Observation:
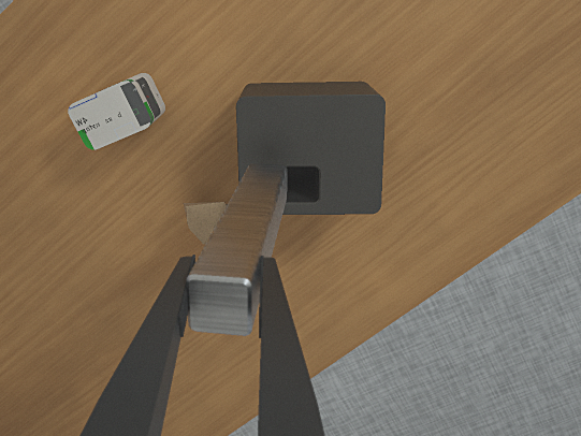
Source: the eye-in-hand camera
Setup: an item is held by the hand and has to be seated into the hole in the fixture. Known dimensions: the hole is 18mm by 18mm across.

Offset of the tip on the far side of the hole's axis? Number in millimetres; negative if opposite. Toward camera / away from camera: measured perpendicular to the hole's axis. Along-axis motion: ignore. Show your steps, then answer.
Tip at (267, 182), hole at (300, 185)
Gap along the axis ≈ 20.7 mm
Pushed straight in, it lands at (269, 167)
Its miss has a component of 18.1 px to the near side
Scale that way ≈ 1.99 px/mm
Offset = 18.1 / 1.99 = 9.1 mm
=> -9.1
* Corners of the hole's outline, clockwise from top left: (281, 167), (319, 167), (318, 203), (281, 203)
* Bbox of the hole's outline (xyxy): [281, 167, 319, 203]
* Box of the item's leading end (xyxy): [250, 164, 285, 199]
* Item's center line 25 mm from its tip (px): (259, 204)
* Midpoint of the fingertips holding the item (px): (228, 264)
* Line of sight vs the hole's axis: 20°
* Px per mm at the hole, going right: 2.1
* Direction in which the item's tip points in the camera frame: [0.14, -0.27, 0.95]
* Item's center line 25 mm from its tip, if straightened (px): (265, 203)
